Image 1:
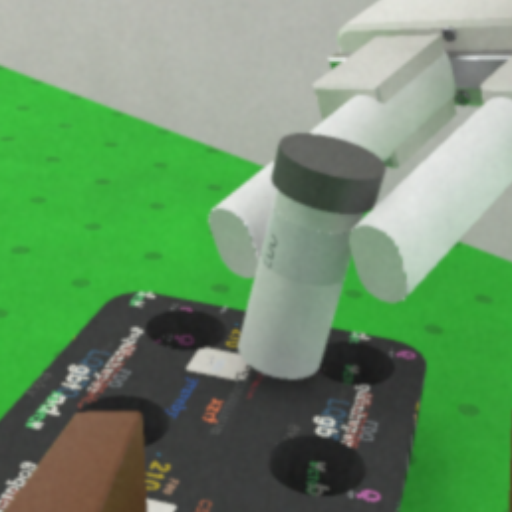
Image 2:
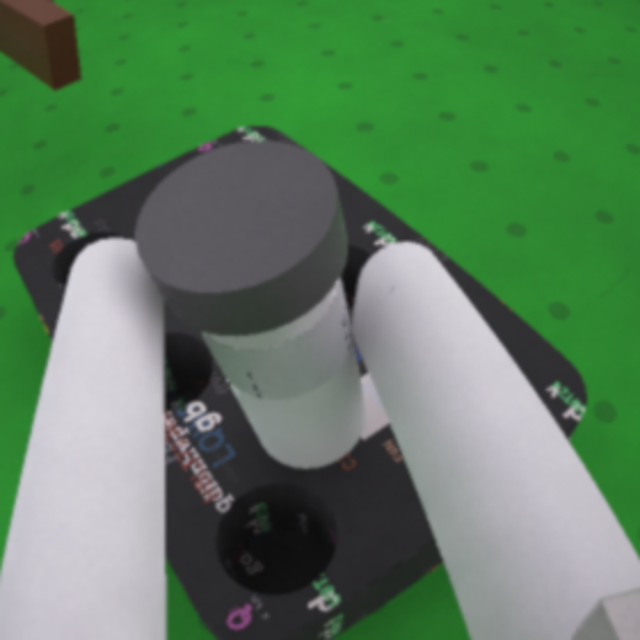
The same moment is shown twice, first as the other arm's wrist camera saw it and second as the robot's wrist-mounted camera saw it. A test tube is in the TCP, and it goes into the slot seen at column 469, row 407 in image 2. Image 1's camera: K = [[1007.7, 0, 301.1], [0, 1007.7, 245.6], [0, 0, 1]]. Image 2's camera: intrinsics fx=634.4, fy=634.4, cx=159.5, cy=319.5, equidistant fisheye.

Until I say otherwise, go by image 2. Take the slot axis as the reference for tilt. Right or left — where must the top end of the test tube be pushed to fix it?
It must be pushed to the right.

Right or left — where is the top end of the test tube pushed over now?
It is pushed over to the left.

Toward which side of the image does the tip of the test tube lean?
Right

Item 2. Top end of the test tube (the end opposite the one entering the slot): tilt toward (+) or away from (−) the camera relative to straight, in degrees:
6°

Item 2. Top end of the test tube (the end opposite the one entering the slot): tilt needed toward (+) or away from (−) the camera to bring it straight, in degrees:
-6°

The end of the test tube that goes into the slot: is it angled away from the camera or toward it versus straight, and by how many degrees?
Away from the camera, 6°

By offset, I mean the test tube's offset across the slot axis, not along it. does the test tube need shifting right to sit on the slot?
yes

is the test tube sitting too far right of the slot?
no

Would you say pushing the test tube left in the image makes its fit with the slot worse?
Yes
